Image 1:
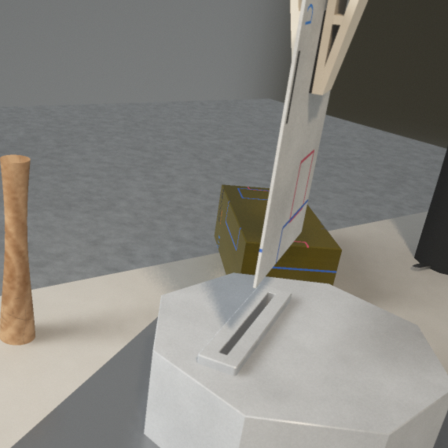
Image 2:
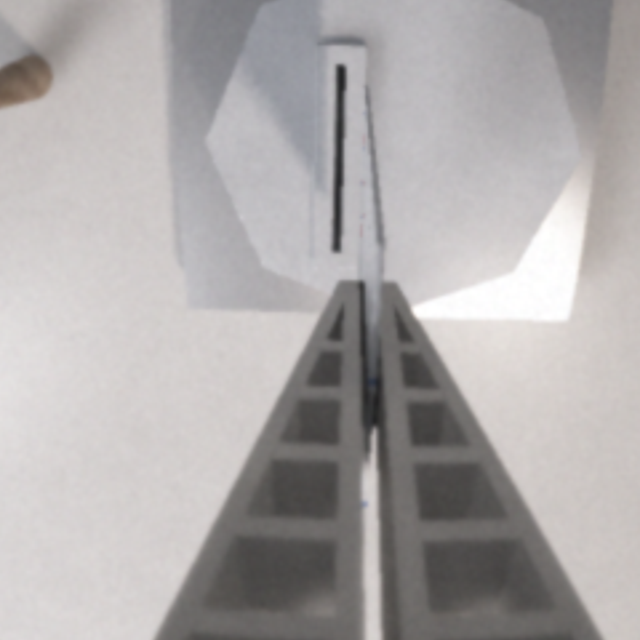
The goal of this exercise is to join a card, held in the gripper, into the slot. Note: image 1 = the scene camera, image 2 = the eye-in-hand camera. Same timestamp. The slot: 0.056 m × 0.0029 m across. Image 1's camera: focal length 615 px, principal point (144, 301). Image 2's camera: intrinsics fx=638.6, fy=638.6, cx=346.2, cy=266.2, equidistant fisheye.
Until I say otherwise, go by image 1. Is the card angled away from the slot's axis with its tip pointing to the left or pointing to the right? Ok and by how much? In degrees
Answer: Right, 1°

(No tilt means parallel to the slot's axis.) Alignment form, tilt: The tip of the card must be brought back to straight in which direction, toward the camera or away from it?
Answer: The tip must be brought back 3° toward the camera.

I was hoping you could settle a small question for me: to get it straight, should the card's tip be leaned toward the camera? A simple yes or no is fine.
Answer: Yes

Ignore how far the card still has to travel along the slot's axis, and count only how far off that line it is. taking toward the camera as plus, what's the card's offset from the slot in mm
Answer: +2 mm

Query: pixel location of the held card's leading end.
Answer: (279, 257)

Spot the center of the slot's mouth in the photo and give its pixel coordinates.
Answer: (249, 320)

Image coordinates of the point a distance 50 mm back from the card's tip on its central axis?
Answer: (307, 112)

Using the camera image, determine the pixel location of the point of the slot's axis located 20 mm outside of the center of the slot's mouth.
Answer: (259, 272)

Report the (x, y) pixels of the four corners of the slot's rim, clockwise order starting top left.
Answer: (268, 292), (275, 294), (227, 354), (219, 352)

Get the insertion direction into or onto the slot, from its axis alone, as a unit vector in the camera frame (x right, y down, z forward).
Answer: [-0.08, 0.88, 0.46]

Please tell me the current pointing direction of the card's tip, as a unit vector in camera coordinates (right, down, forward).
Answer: [-0.06, 0.86, 0.50]

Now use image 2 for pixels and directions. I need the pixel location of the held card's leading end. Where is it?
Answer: (362, 193)

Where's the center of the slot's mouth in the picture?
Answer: (338, 162)

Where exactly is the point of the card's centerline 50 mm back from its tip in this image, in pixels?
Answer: (365, 295)

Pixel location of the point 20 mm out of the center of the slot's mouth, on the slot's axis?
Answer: (337, 182)

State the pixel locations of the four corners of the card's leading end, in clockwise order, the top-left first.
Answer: (364, 90), (368, 90), (360, 284), (356, 284)

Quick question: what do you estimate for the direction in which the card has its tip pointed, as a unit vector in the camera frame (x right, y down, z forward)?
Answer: [0.01, -0.46, 0.89]

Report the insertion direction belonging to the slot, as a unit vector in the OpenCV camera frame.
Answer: [0.01, -0.42, 0.91]

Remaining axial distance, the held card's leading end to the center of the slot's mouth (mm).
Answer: 28 mm

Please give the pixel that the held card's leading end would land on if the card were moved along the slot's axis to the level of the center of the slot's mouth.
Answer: (360, 163)

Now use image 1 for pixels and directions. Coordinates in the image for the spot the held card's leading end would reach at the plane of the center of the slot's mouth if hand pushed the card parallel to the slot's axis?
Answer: (265, 325)
